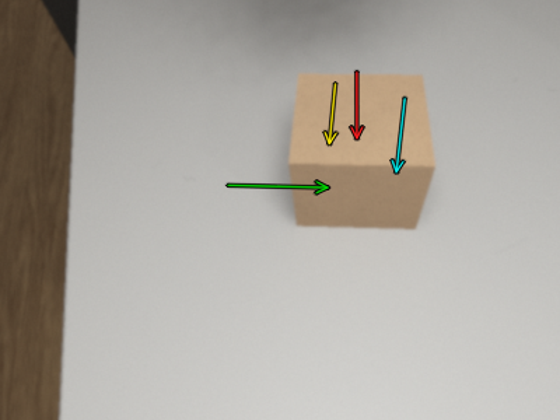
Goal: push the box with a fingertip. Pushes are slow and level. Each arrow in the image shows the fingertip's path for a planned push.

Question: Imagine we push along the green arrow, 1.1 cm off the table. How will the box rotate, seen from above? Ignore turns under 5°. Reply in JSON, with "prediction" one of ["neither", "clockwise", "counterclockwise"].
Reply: {"prediction": "counterclockwise"}

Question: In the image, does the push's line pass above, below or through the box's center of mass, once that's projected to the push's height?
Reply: Below it

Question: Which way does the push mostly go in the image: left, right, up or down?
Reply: right
